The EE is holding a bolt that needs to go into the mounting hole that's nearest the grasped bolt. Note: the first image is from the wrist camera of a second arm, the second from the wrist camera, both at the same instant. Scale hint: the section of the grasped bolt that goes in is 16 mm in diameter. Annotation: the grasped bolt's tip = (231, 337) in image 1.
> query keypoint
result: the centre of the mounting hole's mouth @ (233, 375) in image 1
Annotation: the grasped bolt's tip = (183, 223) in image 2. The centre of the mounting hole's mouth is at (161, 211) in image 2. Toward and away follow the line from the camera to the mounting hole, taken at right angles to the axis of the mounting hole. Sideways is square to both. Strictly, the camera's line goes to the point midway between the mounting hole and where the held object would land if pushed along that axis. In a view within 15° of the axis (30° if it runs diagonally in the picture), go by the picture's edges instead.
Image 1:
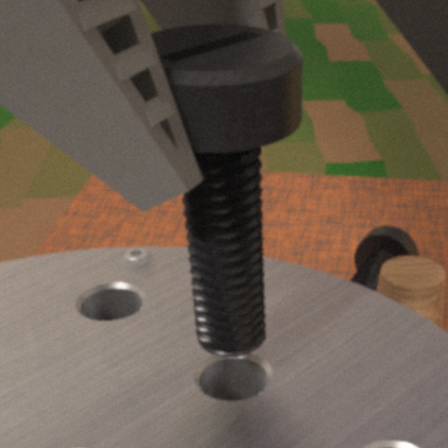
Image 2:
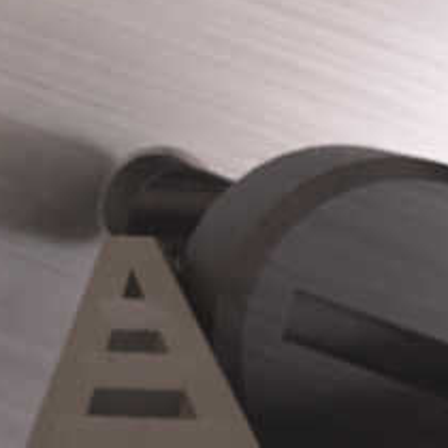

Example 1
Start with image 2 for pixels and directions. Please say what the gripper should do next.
It's lined up and straight, so slide it straight in.
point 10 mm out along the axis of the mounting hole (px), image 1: (231, 340)
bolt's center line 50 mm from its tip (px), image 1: (216, 106)
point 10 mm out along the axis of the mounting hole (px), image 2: (182, 223)
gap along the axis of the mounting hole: 10.8 mm
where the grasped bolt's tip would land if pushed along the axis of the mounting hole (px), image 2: (161, 210)
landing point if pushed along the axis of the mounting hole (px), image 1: (233, 375)
